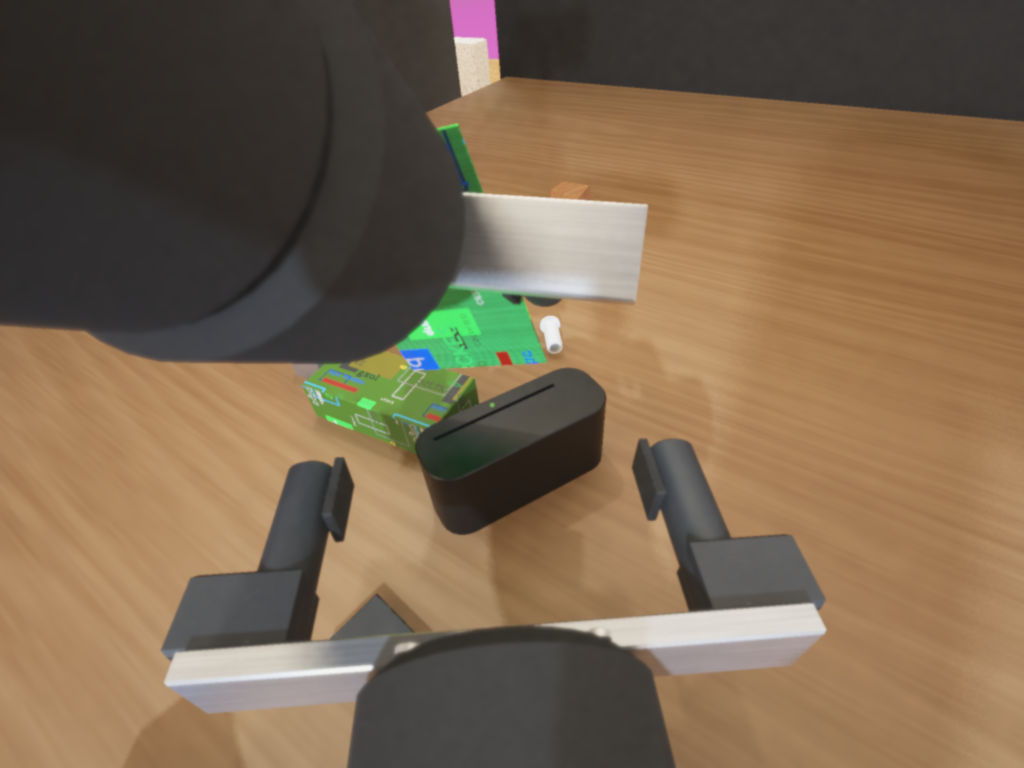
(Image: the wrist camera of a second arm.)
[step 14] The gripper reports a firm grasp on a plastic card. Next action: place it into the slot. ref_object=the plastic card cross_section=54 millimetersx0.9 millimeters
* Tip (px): [477, 366]
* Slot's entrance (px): [496, 410]
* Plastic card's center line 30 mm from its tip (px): [446, 308]
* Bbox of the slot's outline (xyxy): [434, 384, 554, 440]
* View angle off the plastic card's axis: 46°
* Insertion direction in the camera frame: [0.07, 0.72, 0.69]
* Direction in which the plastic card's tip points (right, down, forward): [0.29, 0.61, 0.74]
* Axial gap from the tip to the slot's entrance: 22.7 mm
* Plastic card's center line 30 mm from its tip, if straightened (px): [466, 299]
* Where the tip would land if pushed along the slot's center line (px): [483, 408]

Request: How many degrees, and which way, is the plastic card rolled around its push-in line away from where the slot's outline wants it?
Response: 41° clockwise.

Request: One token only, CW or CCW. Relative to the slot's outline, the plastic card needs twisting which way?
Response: CCW

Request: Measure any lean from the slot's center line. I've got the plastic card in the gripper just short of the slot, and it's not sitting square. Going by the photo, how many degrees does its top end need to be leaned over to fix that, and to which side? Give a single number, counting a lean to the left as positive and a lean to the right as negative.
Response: -14°

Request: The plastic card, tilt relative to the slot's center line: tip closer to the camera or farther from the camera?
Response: Farther

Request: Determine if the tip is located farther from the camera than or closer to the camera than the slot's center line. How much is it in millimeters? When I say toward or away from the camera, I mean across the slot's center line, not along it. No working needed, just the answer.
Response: Farther, 2.7 mm

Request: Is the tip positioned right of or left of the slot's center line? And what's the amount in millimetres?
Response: Left, 4.9 mm

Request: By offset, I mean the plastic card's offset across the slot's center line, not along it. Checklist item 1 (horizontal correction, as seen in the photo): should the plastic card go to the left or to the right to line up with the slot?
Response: Right
